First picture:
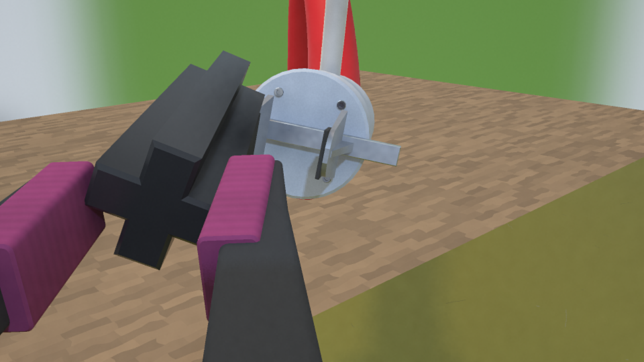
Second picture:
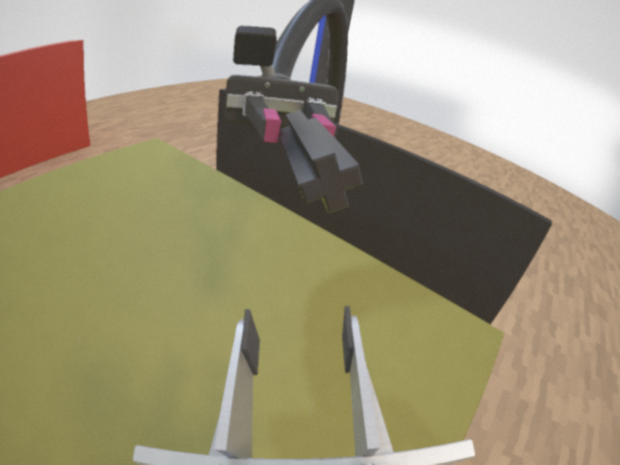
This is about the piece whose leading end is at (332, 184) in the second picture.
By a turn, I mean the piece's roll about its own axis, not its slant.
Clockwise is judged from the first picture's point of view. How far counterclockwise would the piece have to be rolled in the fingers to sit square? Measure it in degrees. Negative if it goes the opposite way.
25

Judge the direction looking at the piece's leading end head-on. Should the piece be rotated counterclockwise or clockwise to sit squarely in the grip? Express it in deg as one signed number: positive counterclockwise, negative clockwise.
-25

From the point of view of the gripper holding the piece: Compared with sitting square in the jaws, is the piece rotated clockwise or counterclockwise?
clockwise

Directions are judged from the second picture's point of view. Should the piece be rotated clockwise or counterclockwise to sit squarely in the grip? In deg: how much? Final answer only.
clockwise, 25 deg

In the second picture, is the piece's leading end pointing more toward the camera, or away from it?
toward
